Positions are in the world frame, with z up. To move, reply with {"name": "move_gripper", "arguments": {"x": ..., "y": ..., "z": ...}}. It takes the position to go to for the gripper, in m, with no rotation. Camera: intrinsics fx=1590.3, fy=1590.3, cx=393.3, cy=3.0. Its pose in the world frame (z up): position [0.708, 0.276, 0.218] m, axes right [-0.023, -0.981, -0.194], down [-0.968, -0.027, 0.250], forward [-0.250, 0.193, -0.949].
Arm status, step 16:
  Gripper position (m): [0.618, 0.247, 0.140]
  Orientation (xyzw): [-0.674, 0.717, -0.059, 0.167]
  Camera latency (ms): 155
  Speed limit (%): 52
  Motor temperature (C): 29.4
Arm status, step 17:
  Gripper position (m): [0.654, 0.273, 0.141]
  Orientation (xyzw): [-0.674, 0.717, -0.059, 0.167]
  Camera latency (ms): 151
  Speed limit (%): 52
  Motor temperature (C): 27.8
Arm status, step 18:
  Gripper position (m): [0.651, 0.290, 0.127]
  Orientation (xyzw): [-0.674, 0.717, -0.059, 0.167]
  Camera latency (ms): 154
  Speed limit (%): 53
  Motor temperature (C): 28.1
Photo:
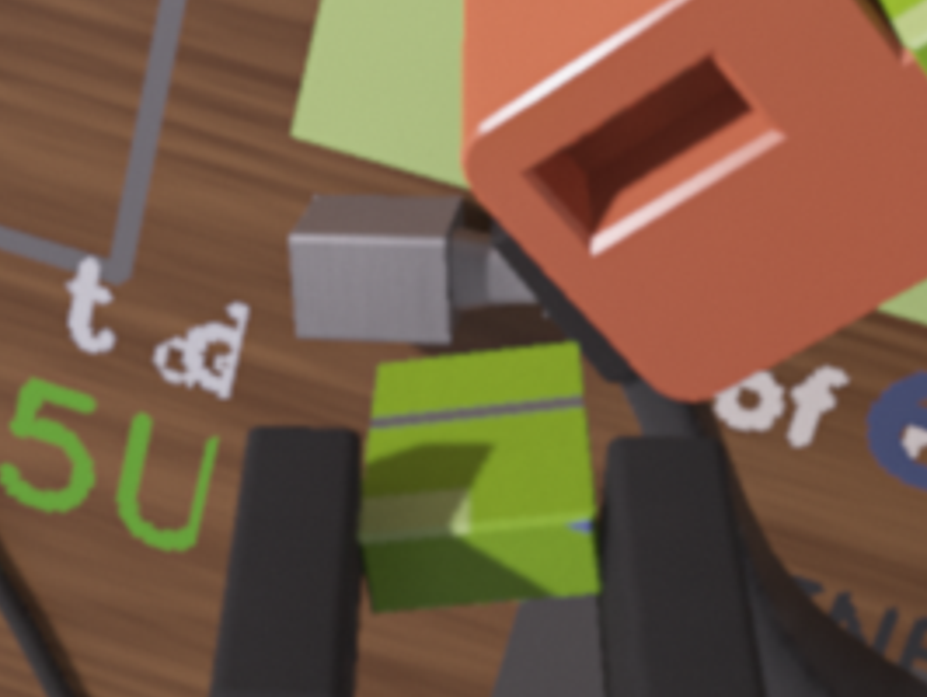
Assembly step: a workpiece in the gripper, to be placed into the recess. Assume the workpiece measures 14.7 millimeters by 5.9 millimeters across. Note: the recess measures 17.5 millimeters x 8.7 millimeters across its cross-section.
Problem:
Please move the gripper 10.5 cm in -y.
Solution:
{"name": "move_gripper", "arguments": {"x": 0.651, "y": 0.185, "z": 0.127}}

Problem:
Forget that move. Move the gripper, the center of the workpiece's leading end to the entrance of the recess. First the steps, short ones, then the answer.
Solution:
Now at [0.651, 0.290, 0.127]
Move by [0.013, -0.011, -0.016]
x: 0.651 + 0.013 = 0.664
y: 0.290 - 0.011 = 0.279
z: 0.127 - 0.016 = 0.111
So: {"name": "move_gripper", "arguments": {"x": 0.664, "y": 0.279, "z": 0.111}}
